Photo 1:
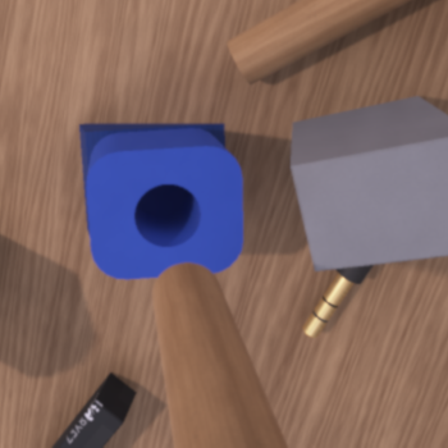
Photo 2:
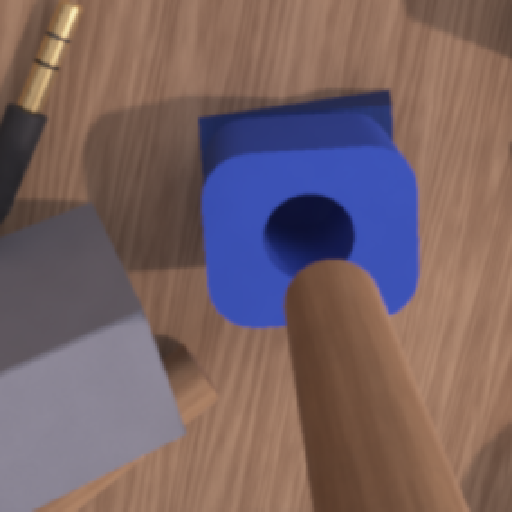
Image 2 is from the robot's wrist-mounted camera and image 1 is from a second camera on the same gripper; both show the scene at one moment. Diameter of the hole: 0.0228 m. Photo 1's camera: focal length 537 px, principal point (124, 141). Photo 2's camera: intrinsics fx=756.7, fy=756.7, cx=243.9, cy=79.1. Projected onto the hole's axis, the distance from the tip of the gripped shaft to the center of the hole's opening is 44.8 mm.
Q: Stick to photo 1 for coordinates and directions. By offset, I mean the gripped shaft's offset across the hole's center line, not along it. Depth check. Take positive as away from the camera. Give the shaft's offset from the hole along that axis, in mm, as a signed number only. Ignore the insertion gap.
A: +5.9
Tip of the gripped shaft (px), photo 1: (186, 294)
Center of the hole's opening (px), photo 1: (167, 215)
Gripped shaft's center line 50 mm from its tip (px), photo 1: (225, 434)
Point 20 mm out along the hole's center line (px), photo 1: (174, 238)
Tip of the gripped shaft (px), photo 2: (331, 304)
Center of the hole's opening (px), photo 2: (309, 237)
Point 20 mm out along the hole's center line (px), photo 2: (318, 273)
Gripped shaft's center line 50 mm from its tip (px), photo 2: (386, 504)
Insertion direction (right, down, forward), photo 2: [-0.02, -0.20, 0.98]
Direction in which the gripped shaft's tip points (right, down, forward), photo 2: [-0.02, -0.20, 0.98]
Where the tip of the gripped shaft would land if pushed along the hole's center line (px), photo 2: (307, 214)
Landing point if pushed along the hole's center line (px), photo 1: (169, 232)
